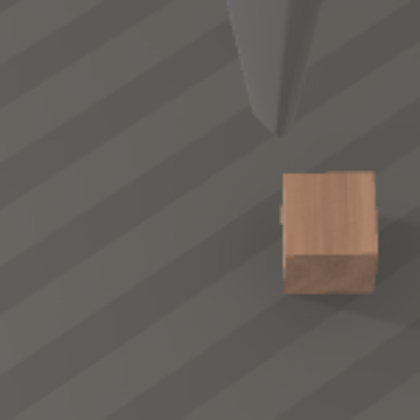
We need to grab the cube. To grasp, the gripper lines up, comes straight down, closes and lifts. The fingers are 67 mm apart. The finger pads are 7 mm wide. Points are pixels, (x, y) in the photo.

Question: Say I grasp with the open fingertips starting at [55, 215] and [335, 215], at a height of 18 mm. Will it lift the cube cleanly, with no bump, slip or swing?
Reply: No
